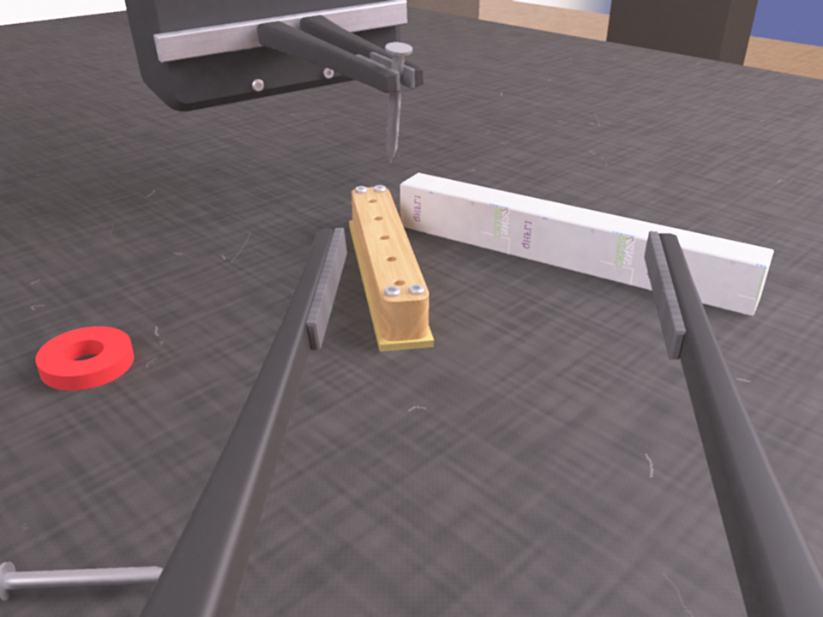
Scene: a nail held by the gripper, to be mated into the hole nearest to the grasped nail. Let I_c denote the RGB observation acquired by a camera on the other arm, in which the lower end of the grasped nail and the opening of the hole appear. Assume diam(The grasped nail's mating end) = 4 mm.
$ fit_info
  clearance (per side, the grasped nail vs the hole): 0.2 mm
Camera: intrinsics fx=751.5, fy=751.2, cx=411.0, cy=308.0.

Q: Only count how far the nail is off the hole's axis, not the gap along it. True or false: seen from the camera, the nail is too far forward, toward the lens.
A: True
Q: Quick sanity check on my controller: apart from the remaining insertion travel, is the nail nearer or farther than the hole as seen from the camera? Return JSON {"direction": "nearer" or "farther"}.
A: {"direction": "nearer"}
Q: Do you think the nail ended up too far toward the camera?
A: Yes
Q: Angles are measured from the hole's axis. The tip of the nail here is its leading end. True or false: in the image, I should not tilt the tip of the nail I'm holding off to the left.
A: True
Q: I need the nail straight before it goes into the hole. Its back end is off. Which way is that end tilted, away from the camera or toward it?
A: Toward the camera.
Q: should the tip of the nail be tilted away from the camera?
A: no
